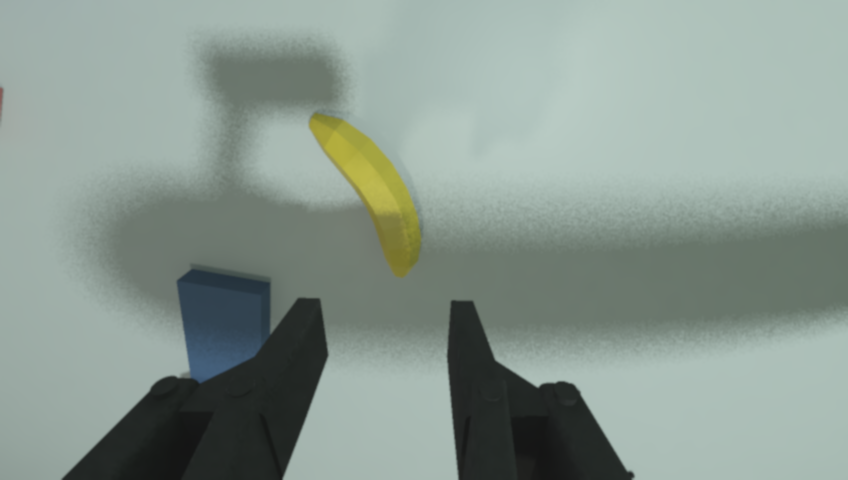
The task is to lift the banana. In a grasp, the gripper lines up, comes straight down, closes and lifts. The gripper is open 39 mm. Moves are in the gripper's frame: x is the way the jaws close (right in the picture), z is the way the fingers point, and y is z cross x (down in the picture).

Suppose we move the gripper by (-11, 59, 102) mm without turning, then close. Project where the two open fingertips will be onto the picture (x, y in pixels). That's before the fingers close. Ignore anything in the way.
(361, 292) and (417, 293)

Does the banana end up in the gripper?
No
